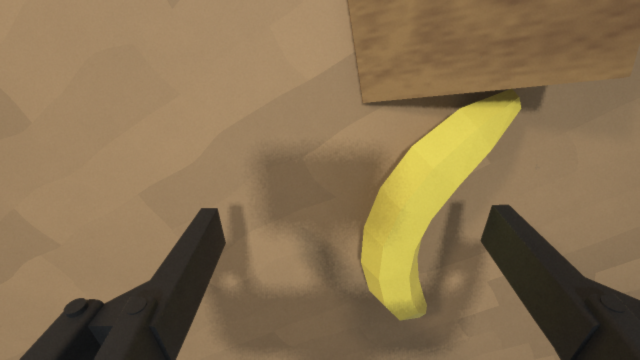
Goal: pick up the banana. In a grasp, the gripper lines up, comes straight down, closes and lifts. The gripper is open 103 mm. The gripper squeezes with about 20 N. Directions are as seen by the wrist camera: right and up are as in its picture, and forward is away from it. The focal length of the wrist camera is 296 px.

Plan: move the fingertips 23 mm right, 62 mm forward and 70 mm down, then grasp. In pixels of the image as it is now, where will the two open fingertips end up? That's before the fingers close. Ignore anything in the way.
(293, 325) and (465, 324)

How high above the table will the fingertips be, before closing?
12 mm

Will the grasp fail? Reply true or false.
true
